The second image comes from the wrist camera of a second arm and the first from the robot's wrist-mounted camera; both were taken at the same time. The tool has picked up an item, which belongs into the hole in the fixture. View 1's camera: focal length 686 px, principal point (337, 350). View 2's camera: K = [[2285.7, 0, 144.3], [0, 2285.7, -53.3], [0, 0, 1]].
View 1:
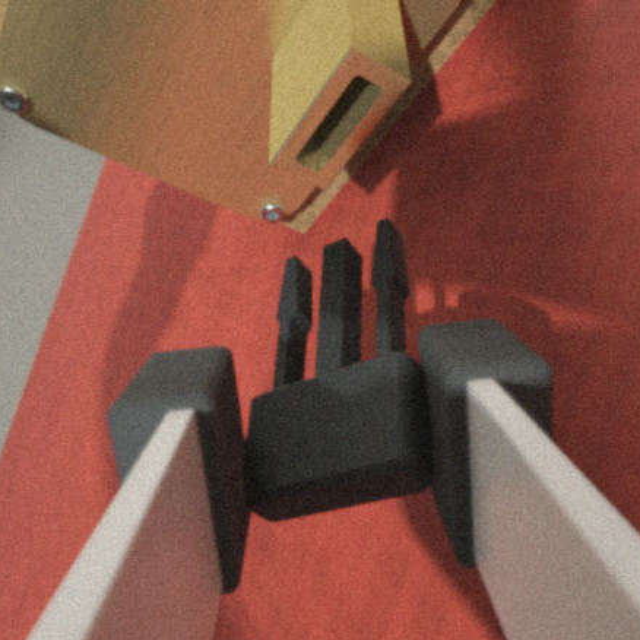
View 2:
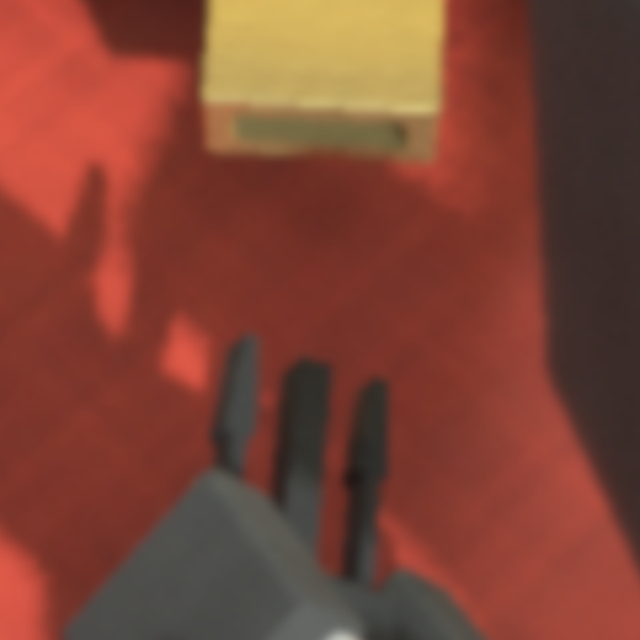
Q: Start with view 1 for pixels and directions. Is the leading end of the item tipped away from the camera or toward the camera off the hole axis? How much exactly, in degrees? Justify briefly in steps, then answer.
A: If it were straight, the item would be seen about 46° from end-on
It's seen about 46° from end-on
Its tail end leans 46 - 46 = 0°
Answer: 0°
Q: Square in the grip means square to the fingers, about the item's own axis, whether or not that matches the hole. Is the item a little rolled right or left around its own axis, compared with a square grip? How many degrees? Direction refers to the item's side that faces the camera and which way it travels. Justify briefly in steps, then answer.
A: Across its leading end, its midline runs from (294, 268) to (396, 227)
Square in the fingers, that would run from (283, 249) to (403, 248)
So it's rolled about 29° left
Answer: left, 29°
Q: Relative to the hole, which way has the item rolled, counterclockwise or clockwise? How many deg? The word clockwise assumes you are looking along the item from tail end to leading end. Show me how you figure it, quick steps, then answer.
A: Across its leading end, its midline runs from (294, 268) to (396, 227)
Matched to the hole, that would run from (312, 281) to (378, 212)
So it's rolled about 25° clockwise
Answer: clockwise, 25°
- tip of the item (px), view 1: (343, 249)
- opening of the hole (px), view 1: (336, 126)
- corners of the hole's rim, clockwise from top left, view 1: (356, 73), (384, 89), (319, 173), (293, 160)
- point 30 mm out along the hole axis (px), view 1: (343, 254)
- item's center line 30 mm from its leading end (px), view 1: (335, 429)
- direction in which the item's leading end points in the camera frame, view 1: [0.04, -0.82, 0.58]
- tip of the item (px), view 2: (308, 365)
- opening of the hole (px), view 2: (319, 132)
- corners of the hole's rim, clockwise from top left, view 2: (231, 114), (409, 124), (406, 149), (231, 139)
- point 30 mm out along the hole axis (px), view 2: (307, 373)
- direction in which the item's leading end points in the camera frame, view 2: [0.13, -0.78, 0.61]
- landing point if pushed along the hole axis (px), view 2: (320, 131)
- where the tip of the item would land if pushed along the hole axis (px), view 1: (336, 126)
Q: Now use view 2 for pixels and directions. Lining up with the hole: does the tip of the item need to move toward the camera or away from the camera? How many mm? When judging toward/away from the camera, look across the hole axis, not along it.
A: away, 0.1 mm
